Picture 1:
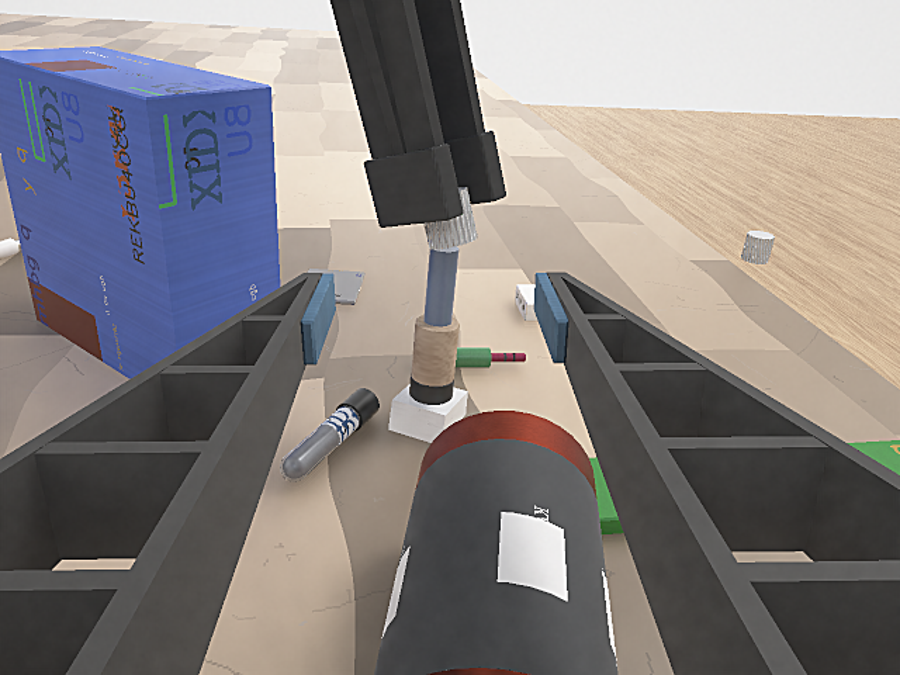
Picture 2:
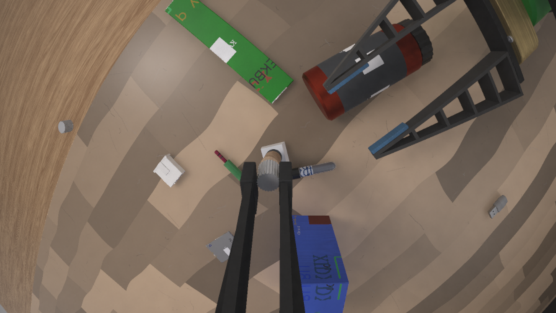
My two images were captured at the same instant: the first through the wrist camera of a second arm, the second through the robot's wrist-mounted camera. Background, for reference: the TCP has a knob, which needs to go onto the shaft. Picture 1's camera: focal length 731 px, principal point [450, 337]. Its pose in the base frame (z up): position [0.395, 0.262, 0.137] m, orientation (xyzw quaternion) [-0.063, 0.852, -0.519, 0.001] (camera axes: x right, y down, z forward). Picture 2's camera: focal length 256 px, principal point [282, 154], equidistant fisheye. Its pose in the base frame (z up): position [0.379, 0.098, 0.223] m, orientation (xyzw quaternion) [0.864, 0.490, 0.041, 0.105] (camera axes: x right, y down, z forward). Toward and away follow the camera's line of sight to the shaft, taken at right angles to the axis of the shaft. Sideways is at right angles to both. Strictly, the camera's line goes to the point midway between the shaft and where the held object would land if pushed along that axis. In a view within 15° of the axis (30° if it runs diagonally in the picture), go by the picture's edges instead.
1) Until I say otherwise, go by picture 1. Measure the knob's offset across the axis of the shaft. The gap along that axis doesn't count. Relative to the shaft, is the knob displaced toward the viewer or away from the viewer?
Toward the viewer

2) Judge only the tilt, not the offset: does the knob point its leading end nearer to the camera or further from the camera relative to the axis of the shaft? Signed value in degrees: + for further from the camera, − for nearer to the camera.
-6

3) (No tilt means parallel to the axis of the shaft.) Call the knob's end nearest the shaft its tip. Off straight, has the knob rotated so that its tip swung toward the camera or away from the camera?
Toward the camera

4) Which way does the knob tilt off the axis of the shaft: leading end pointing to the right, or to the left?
right
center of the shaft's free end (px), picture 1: [444, 247]
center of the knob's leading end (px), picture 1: [453, 242]
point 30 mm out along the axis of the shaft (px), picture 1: [453, 146]
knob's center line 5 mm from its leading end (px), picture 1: [449, 225]
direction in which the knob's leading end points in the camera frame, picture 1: [0.22, 0.93, 0.29]
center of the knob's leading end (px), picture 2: [269, 168]
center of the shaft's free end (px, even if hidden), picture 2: [264, 175]
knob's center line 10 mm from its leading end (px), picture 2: [268, 178]
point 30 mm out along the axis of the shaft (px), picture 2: [255, 192]
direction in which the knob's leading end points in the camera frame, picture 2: [0.00, -0.53, 0.85]
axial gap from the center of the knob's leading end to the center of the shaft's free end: 3.8 mm
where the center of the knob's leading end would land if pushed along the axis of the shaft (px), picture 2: [270, 167]
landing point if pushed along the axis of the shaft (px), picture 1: [452, 255]
